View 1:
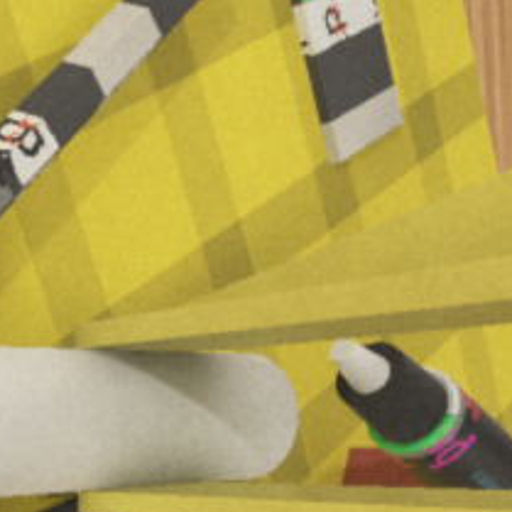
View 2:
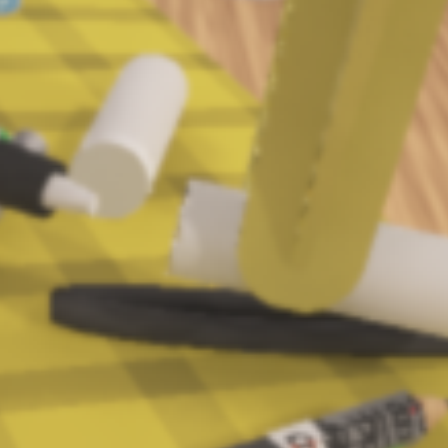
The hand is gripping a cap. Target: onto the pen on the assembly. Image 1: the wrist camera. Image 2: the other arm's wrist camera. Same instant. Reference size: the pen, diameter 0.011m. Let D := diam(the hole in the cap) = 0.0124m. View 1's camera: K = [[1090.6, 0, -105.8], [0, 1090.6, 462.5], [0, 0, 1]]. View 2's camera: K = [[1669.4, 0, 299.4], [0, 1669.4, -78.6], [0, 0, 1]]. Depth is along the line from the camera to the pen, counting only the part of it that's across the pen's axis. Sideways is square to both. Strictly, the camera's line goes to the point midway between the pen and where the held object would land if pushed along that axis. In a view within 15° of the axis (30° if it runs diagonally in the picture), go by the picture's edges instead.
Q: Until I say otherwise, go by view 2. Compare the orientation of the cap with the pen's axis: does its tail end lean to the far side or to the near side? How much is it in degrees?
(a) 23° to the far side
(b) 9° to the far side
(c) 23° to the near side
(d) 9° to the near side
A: a
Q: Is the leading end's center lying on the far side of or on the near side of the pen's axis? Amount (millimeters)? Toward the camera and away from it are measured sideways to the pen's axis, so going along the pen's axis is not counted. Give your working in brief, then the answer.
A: View 2: leading end at x=178, y=226, pen at x=93, y=205
View 1: leading end at x=245, y=416, pen at x=341, y=350
Let g be the gap along the axis, d the offset away from view 2's camera, and s the offset downward in view 2
s ≈ -1.4 mm
In view 2 it looks 14.4 mm out along the axis: 0.91 g + 0.41 d = 14.4
In view 1 it looks 13.8 mm across the axis (down is positive): 0.98 d + 0.2 s = 13.8
Solving: g = 9.4 mm, d = 14.4 mm
=> 14.4 mm to the far side
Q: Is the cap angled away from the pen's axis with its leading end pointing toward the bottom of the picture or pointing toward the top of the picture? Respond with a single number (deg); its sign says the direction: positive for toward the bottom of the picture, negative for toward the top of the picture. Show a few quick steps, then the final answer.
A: Leading end at x=178, y=226
30 mm back along its center line: x=351, y=265
If it were straight, that would be at x=341, y=284
The difference has a component of 22.1 px toward the top of the picture
At about 6.17 px/mm, that's 22.1 / 6.17 = 3.6 mm
Its tail end leans asin(3.6 / 30) = 7° that way, so its leading end points toward the bottom of the picture
=> 7
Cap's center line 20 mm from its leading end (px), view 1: x=136, y=418
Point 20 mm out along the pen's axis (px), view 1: x=261, y=280
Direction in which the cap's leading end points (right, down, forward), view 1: [0.83, -0.04, 0.56]
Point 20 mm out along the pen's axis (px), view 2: x=203, y=244
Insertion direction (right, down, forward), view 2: [-0.90, -0.25, 0.35]
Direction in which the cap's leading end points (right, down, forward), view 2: [-0.97, -0.23, -0.06]
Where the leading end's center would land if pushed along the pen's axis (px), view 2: x=129, y=209
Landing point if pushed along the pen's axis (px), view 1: x=283, y=443
